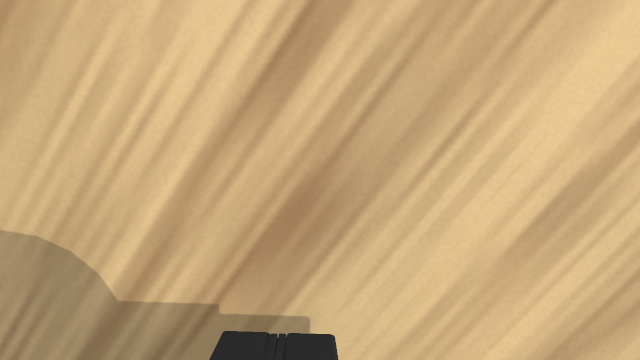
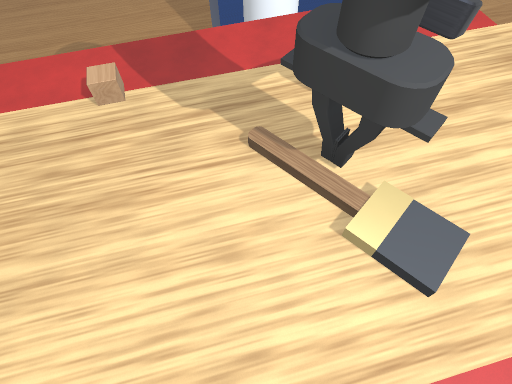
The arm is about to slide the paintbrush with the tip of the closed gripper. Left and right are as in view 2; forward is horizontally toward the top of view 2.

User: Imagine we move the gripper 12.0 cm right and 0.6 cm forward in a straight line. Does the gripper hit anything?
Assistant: No
